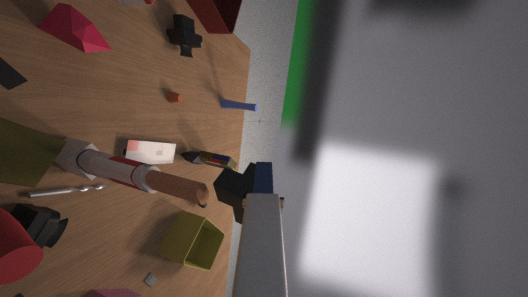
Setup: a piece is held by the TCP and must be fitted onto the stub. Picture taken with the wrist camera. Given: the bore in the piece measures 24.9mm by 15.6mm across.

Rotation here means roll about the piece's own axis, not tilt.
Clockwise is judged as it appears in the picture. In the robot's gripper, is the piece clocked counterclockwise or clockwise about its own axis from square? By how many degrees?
16° counterclockwise

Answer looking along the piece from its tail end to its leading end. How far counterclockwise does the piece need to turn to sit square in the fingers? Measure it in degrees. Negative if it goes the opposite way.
-16

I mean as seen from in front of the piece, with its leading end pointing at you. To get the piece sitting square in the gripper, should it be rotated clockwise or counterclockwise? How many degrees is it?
16° counterclockwise

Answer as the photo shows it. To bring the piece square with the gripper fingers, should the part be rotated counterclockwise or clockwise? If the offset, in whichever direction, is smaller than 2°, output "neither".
clockwise
